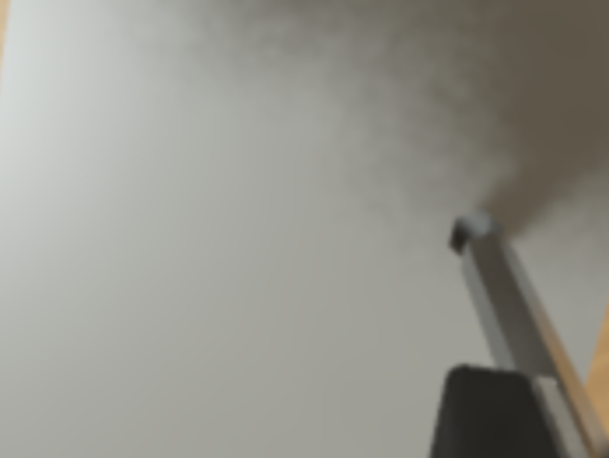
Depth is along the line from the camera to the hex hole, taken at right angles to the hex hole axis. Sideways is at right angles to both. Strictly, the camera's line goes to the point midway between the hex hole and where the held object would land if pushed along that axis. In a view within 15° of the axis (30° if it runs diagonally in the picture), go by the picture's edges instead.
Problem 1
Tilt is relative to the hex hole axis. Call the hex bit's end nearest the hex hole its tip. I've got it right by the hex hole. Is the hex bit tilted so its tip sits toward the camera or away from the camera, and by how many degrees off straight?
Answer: Tip away from the camera, 2.7°

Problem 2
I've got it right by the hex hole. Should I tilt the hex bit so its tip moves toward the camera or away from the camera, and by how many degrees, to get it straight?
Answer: Tip toward the camera, 2.7°

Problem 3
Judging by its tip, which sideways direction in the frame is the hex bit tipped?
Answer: Right

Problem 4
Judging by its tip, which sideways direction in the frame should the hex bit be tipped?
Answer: Left

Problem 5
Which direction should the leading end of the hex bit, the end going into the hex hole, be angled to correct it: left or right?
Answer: left
